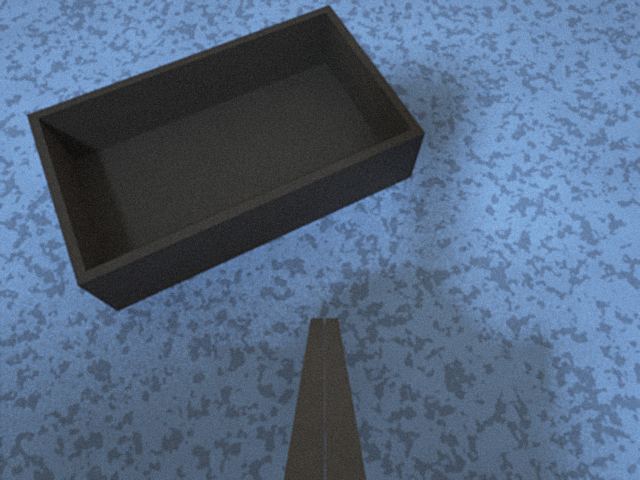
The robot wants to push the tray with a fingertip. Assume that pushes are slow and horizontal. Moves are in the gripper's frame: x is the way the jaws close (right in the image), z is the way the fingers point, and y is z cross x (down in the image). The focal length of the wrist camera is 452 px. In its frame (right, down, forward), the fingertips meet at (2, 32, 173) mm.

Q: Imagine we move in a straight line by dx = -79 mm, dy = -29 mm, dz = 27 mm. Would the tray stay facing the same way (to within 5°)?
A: No

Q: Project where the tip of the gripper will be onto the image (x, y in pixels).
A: (136, 230)

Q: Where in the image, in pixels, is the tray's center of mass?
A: (232, 154)

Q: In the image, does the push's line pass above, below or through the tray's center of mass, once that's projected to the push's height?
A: Below it
